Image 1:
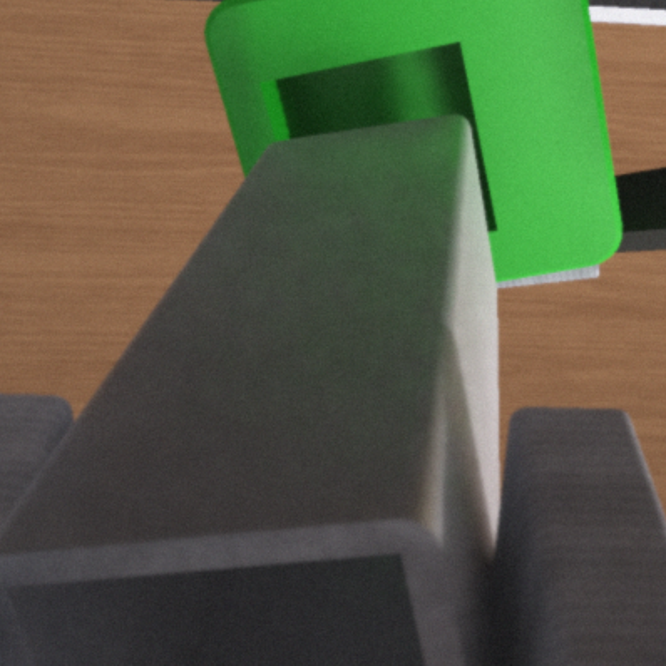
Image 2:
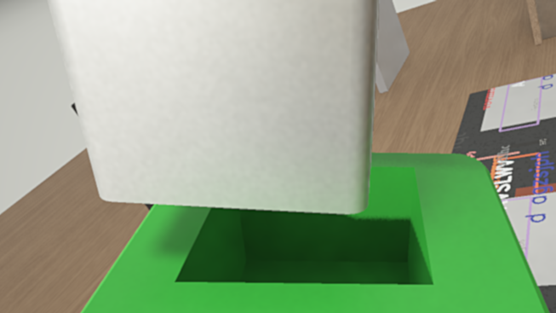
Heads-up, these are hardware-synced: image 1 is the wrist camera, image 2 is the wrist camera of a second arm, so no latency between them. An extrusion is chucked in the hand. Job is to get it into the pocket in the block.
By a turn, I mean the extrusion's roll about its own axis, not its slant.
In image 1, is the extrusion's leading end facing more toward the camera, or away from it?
Away

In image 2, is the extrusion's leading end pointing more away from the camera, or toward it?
Away

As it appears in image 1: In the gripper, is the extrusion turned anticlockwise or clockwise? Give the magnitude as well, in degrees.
Anticlockwise, 13°

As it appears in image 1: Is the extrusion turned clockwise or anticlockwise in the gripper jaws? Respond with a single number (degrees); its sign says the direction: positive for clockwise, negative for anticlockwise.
-13

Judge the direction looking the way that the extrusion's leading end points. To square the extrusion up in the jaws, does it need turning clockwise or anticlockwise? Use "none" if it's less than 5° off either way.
Clockwise
